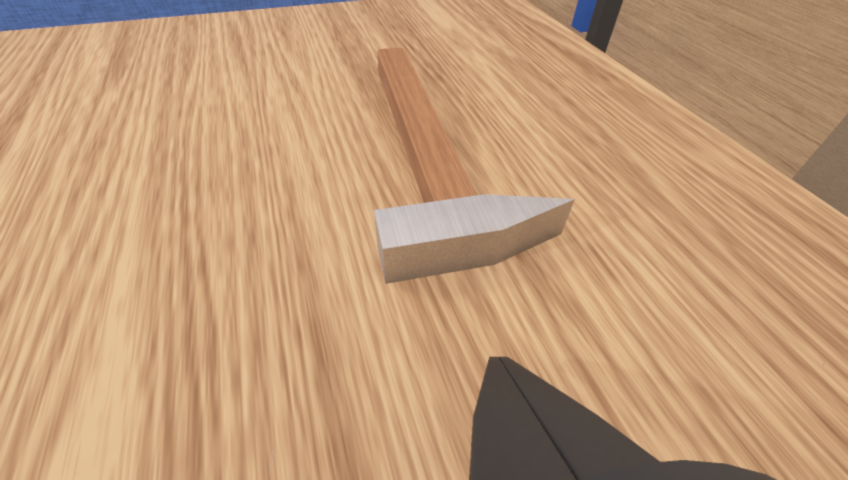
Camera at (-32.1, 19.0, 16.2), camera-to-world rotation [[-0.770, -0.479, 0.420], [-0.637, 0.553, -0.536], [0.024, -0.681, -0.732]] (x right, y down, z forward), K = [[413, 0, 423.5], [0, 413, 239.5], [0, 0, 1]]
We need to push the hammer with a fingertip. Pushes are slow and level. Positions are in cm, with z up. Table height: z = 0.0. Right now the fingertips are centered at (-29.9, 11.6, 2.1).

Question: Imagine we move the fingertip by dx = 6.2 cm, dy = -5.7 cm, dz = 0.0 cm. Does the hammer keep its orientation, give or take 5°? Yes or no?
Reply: Yes

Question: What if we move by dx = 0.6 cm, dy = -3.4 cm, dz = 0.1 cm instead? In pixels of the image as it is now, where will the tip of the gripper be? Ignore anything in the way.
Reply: (530, 294)

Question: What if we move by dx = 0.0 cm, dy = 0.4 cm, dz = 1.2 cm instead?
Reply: (497, 353)
